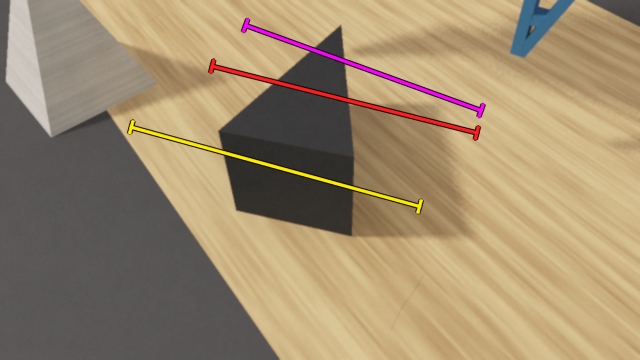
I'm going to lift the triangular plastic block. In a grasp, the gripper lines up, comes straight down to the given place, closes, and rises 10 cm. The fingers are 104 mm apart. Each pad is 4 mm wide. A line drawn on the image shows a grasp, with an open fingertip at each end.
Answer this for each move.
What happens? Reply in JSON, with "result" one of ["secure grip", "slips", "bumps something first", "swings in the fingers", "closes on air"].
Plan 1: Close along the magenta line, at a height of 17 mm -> {"result": "closes on air"}
